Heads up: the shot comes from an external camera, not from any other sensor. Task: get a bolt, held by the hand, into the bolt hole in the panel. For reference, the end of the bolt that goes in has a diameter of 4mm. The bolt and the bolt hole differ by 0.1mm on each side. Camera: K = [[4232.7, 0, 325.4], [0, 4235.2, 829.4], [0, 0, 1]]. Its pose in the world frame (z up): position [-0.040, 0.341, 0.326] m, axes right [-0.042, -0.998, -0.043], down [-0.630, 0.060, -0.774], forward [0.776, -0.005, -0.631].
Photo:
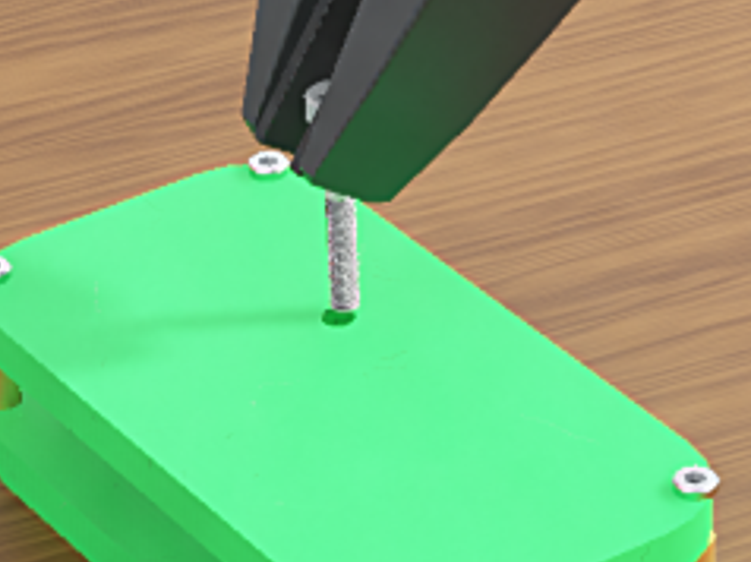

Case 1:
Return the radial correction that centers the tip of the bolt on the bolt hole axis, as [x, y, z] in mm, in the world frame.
[-0.8, 1.0, 0.0]
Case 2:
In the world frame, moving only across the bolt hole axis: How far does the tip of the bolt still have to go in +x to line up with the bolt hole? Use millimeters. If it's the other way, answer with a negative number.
-1
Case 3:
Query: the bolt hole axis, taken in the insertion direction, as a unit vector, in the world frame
[0.00, 0.00, -1.00]
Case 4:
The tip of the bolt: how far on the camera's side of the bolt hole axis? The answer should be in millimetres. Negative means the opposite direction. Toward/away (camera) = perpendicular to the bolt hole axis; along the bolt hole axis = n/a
-1
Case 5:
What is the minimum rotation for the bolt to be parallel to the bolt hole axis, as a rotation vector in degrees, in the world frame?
[0, 0, 0]
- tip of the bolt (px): [344, 304]
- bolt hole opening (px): [338, 316]
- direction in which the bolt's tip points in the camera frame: [0.04, 0.77, 0.63]
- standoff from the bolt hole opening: 1 mm
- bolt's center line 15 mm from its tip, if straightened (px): [340, 205]
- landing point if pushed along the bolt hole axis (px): [345, 313]
